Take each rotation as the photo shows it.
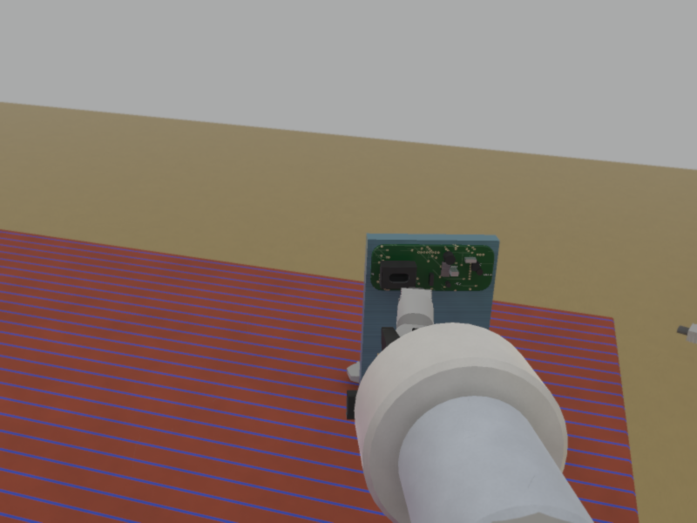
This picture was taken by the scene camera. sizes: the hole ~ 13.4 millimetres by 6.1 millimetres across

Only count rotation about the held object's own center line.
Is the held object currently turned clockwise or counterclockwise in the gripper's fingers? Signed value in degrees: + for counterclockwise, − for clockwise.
0
